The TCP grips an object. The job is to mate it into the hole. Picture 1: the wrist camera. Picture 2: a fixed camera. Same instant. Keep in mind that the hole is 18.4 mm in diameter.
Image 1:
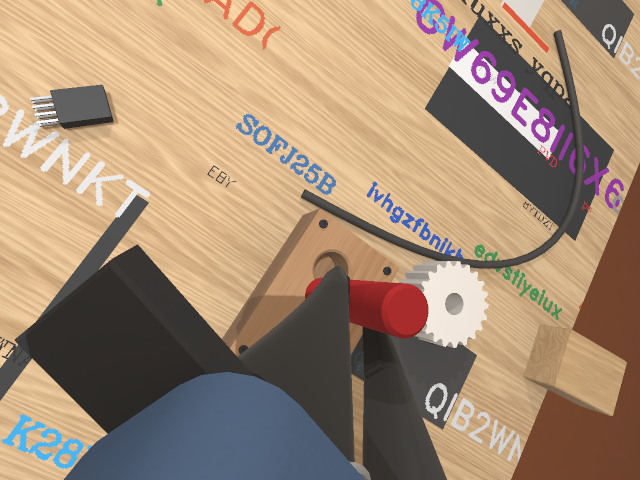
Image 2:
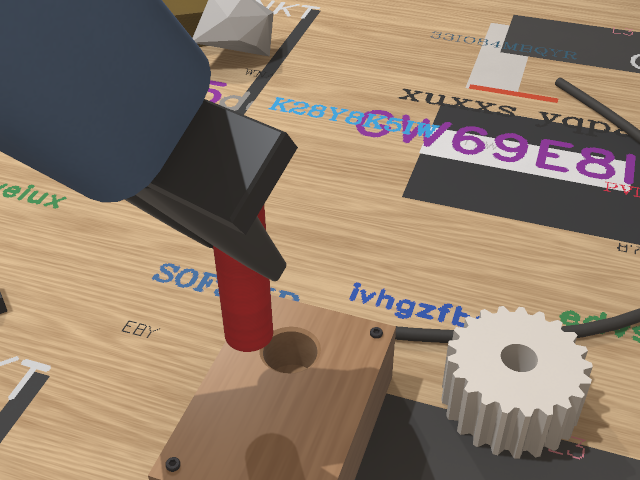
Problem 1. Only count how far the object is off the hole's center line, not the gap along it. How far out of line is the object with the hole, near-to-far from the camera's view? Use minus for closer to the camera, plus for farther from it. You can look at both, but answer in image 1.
-13.1 mm

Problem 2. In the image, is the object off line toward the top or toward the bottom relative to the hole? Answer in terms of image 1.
Toward the bottom
